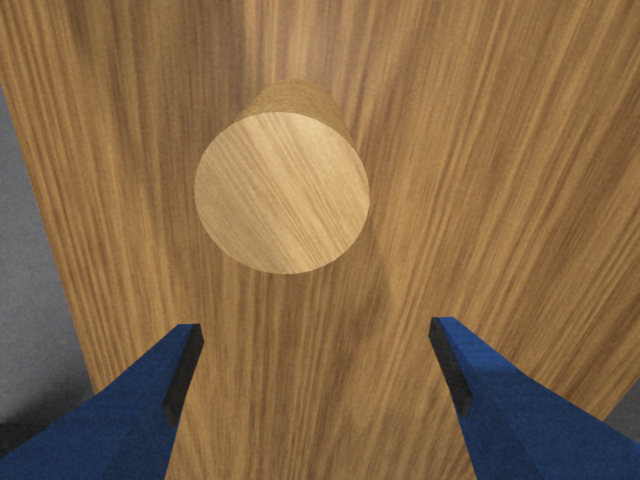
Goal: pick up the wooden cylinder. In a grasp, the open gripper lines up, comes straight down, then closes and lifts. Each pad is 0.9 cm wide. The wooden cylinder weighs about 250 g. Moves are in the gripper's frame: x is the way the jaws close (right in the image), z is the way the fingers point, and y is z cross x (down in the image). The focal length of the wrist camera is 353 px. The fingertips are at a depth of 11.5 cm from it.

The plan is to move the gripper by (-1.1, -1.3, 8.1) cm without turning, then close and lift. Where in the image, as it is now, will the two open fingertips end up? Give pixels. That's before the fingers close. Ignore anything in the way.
(219, 198) and (365, 194)

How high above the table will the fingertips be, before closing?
7.7 cm

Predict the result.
It's held firmly, and lifts cleanly.
